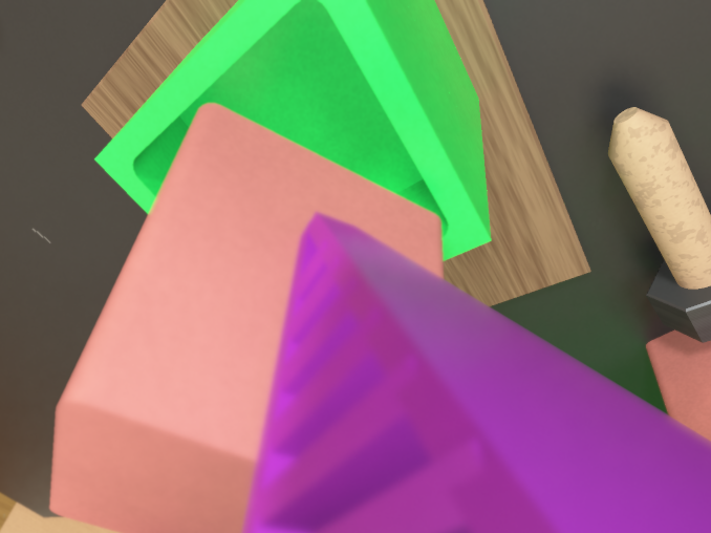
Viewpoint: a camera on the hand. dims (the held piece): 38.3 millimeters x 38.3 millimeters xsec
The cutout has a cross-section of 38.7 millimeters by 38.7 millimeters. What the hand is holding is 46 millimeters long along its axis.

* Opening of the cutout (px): [285, 198]
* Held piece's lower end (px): [276, 256]
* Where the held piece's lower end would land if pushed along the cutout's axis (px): [283, 238]
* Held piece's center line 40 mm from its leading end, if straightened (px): [205, 461]
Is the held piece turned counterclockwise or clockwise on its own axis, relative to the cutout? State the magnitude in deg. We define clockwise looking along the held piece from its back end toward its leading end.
Counterclockwise, 27°
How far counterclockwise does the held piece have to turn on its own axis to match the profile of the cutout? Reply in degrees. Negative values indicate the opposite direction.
-27
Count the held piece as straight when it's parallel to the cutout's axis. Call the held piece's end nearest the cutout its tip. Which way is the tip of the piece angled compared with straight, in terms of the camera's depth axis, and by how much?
Toward the camera, 3°
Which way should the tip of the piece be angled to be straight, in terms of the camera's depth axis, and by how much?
Away from the camera, 3°
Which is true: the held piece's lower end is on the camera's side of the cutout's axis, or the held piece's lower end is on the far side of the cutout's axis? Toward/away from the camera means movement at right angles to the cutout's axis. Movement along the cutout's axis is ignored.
Far side
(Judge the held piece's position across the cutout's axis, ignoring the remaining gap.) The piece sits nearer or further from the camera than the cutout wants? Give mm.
Further, 7 mm.
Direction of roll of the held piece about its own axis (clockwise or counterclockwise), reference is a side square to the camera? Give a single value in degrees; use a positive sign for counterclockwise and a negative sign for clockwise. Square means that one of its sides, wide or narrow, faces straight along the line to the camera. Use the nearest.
-14
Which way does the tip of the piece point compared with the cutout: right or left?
Left
